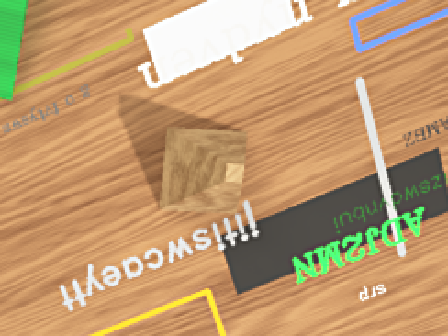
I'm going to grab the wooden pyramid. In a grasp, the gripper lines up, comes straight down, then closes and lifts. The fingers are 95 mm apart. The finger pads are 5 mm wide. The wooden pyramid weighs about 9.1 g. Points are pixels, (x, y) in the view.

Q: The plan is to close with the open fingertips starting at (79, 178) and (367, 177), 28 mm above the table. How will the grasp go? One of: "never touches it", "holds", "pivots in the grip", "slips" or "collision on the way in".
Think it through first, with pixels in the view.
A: Way in: clear.
The fingers overlap it by 15 mm from their tips.
Width at the pads: 13 mm
Once gripped, the pads press on it about 15° from head-on.
Weight: about 9.1 g
Center of mass: (211, 171), 2 mm horizontally from the middle of where it's gripped
The pads can hold that.
Answer: holds
